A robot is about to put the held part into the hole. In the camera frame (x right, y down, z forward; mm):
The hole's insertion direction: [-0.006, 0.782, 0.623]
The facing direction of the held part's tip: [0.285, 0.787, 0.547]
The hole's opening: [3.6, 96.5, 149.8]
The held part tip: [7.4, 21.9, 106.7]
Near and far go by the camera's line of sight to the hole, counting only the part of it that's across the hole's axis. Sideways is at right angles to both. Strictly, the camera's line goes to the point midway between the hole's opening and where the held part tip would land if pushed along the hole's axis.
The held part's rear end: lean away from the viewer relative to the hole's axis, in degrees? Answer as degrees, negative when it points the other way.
2

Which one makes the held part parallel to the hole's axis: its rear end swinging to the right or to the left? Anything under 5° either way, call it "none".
right

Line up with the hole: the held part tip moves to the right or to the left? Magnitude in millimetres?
left, 2.1 mm

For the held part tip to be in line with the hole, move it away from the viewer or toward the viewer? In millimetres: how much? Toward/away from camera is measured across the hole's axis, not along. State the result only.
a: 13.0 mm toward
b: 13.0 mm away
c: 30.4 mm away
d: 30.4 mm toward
a
